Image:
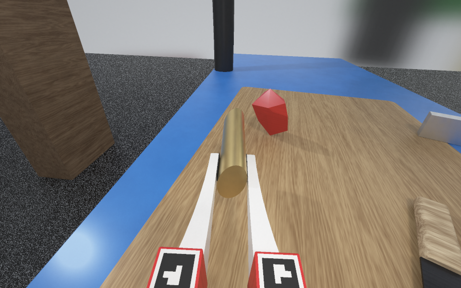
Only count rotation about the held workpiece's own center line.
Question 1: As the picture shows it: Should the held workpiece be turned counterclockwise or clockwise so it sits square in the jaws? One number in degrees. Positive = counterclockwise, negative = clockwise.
14
